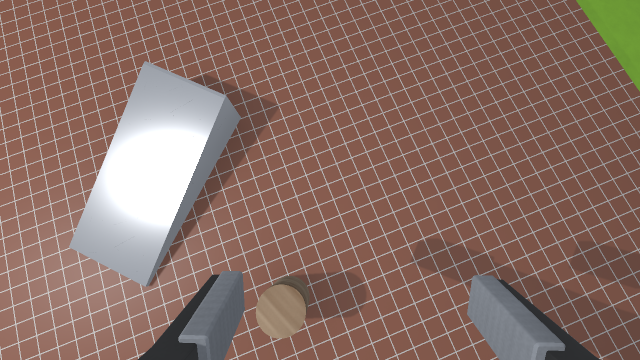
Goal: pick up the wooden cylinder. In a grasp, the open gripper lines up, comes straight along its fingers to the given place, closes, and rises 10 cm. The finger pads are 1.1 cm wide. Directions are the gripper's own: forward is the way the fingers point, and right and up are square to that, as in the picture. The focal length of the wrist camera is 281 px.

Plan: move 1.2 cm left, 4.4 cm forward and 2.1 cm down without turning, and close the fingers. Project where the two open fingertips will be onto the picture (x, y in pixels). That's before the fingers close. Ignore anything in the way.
[248, 273] and [392, 275]

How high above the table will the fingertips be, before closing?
3.6 cm

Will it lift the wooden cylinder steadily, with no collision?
No.
